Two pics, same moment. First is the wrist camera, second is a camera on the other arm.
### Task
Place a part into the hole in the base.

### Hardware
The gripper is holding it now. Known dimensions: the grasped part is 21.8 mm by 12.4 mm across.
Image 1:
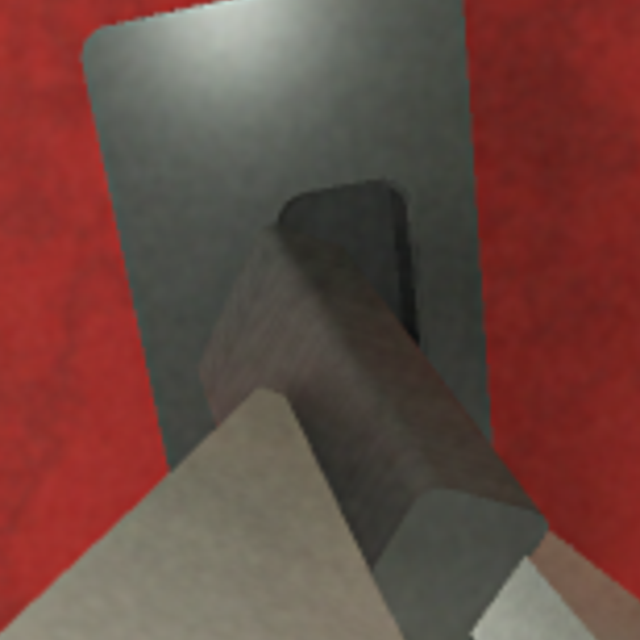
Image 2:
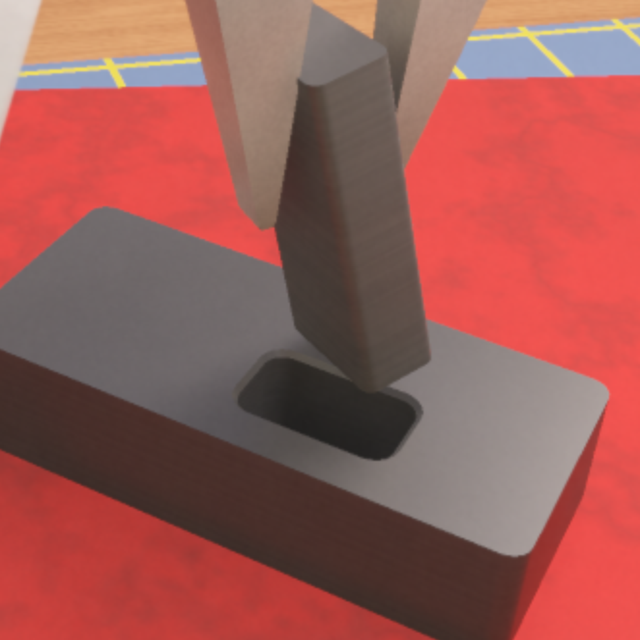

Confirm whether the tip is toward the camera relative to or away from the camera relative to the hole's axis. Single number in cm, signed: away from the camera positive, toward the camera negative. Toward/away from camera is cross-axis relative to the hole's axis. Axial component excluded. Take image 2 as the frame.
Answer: 1.00

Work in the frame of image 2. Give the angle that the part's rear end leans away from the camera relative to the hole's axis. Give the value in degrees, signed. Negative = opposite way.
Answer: -5

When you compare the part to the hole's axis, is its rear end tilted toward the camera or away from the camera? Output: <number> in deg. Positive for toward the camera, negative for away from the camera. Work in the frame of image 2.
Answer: 5
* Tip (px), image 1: [271, 315]
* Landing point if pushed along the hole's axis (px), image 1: [270, 304]
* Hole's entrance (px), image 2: [327, 402]
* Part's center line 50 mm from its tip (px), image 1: [410, 579]
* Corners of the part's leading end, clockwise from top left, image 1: [263, 218], [354, 250], [278, 401], [192, 376]
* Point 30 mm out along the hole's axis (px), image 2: [351, 234]
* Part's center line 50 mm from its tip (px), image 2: [311, 61]
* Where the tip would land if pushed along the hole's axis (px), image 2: [357, 365]

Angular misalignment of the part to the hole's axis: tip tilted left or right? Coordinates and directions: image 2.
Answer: Right

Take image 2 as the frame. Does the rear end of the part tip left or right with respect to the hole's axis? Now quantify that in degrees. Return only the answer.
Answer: Left, 14 deg
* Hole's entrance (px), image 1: [353, 291]
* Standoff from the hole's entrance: 0.48 cm
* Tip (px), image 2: [361, 340]

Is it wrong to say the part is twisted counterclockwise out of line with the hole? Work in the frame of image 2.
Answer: Yes

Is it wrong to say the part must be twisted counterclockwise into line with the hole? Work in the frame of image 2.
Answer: No
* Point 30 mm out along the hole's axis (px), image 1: [387, 371]
